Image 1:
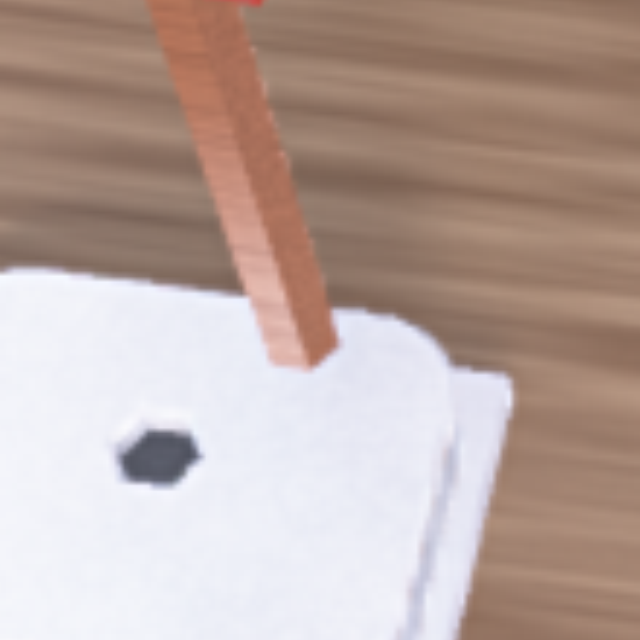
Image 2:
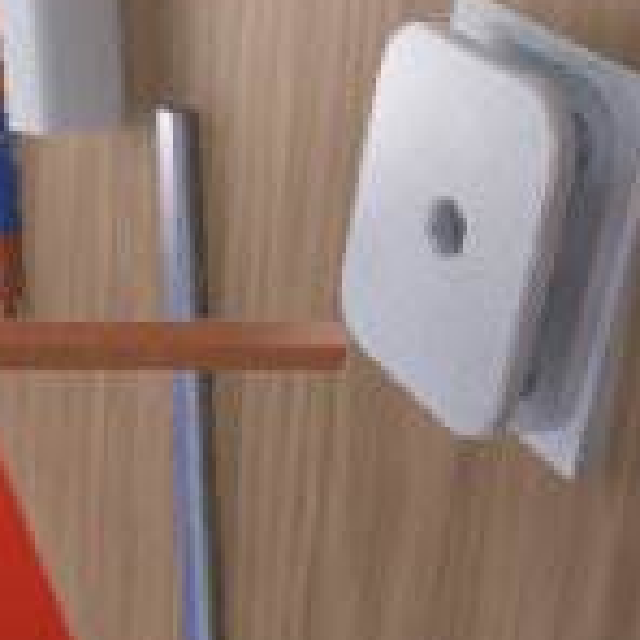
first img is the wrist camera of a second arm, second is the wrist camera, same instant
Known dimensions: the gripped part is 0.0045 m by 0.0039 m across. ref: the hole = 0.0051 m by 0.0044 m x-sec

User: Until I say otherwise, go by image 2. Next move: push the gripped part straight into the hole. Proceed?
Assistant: Not yet. Tilt the gripped part's back end 3 deg toward the bottom of the picture, pivoting on its tip. Twist it 5 deg anticlockwise, as seen from its back end. Move the gripped part 0.9 cm toward the top of the picture and 0.2 cm toward the viewer. Then slide it straight in.
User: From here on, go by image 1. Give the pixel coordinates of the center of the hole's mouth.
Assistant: (156, 446)
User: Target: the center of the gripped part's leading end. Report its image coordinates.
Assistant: (302, 341)
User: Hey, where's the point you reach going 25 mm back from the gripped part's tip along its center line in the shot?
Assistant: (206, 44)
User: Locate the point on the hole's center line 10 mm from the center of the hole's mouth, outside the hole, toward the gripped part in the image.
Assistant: (125, 349)
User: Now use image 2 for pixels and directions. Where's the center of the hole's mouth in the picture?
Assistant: (444, 228)
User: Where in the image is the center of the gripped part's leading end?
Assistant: (336, 345)
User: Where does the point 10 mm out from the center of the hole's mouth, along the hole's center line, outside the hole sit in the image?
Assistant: (335, 233)
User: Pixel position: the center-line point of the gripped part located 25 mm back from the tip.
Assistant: (57, 345)
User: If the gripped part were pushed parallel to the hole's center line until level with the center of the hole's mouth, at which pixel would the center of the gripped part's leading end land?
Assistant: (439, 339)
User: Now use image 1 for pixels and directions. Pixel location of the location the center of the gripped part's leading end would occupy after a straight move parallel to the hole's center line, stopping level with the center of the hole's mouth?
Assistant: (323, 434)
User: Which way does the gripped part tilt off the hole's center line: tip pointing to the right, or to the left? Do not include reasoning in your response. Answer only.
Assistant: Right
